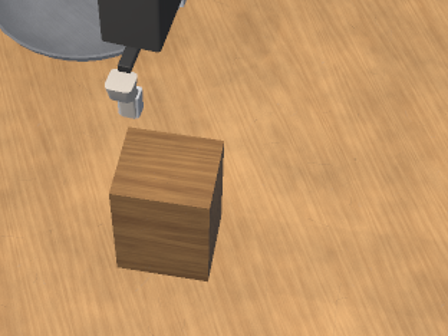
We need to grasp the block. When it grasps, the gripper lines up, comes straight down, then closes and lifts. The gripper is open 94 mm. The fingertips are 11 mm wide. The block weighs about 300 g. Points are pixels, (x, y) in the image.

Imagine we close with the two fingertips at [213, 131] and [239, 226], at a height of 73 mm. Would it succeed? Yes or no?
No
